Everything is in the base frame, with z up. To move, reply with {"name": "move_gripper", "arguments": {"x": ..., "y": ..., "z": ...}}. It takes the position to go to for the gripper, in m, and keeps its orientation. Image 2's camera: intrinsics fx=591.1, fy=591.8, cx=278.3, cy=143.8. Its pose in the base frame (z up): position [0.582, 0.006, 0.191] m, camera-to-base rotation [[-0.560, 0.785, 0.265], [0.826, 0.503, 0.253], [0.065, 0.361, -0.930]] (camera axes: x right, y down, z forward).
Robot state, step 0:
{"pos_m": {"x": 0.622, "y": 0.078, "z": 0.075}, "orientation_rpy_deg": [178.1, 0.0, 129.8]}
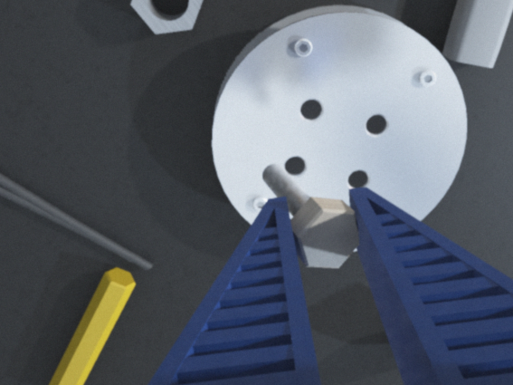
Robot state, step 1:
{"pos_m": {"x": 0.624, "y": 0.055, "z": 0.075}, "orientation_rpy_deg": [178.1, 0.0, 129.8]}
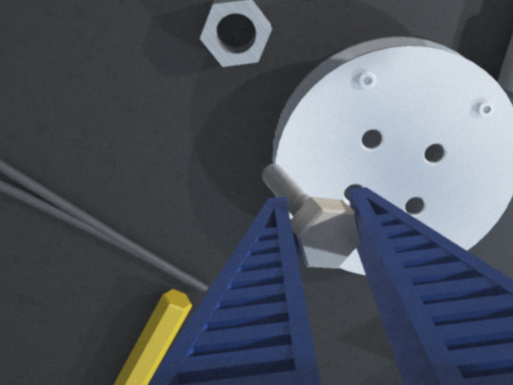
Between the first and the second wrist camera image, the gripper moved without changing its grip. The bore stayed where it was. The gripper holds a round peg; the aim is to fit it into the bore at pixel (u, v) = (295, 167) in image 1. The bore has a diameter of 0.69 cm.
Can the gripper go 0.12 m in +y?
{"name": "move_gripper", "arguments": {"x": 0.624, "y": 0.175, "z": 0.075}}
